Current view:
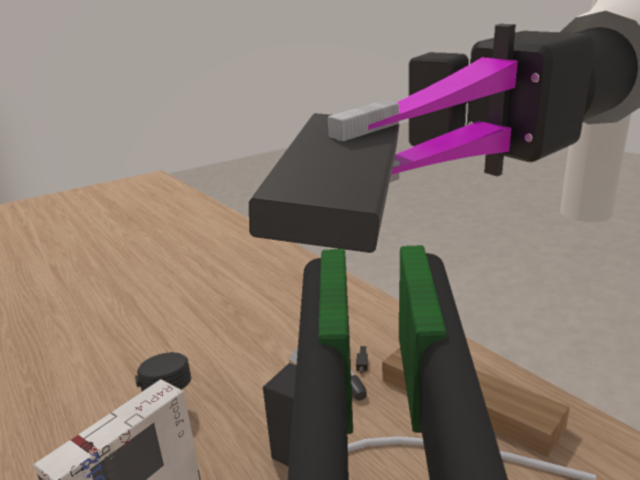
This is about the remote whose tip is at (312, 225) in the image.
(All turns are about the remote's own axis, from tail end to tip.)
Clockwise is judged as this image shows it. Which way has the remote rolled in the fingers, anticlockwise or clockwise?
clockwise
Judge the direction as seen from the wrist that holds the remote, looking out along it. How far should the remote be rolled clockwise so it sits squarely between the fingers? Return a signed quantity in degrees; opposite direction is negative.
7
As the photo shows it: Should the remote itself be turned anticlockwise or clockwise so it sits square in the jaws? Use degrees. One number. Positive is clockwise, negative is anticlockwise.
-7
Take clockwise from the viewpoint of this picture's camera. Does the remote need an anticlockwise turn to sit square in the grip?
yes
